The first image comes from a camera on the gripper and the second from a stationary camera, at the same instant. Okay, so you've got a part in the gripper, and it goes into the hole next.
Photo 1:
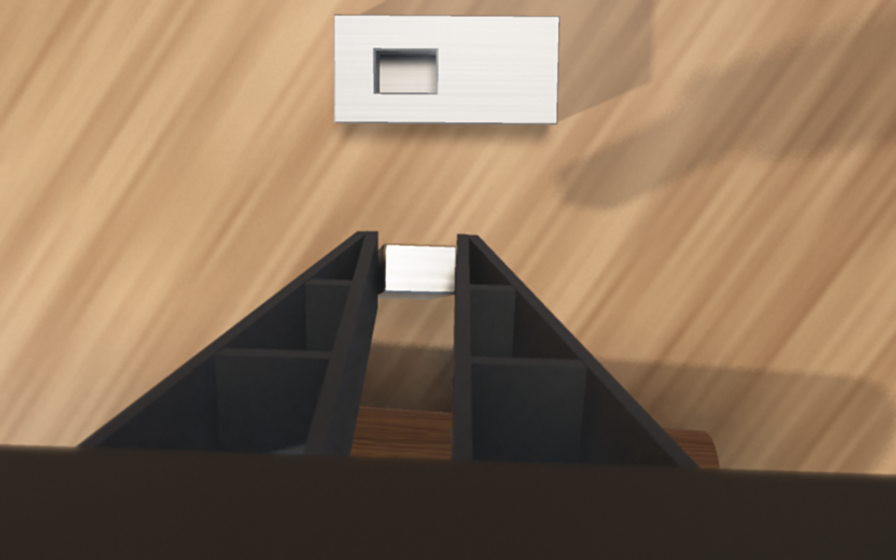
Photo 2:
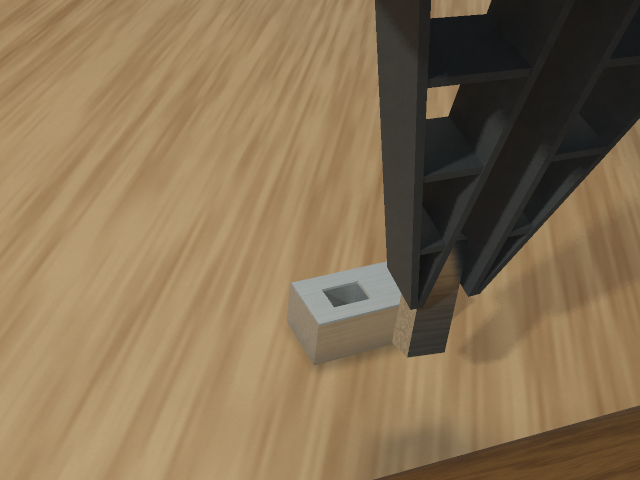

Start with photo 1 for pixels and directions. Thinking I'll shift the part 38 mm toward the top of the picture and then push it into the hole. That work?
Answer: No. Swing the part's tail end 8 degrees to the left and 11 degrees toward the bottom of the picture, pivoting on its leading end. Then make that move, and guide it straight in.
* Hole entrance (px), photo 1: [405, 71]
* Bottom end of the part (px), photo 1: [402, 278]
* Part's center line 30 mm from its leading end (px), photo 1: [419, 269]
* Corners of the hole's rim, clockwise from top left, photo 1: [375, 50], [436, 50], [436, 92], [375, 92]
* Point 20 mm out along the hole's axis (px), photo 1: [400, 64]
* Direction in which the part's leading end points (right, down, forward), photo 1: [-0.13, 0.05, 0.99]
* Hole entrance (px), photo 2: [346, 293]
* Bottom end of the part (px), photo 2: [418, 348]
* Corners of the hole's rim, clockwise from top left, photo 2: [323, 290], [357, 282], [369, 297], [334, 306]
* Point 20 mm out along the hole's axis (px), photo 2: [353, 239]
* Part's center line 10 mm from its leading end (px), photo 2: [425, 313]
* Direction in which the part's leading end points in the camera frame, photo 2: [-0.13, 0.92, 0.37]
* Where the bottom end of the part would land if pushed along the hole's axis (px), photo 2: [410, 381]
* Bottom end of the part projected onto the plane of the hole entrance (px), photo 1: [405, 269]
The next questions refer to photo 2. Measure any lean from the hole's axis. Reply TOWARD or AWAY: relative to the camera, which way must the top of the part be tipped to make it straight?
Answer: TOWARD
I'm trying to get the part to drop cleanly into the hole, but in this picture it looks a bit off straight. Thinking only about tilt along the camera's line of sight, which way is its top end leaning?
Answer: Away from the camera
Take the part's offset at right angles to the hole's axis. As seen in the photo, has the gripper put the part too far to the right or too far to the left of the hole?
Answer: It has put it too far to the right.
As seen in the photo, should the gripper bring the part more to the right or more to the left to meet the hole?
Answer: It should bring it more to the left.
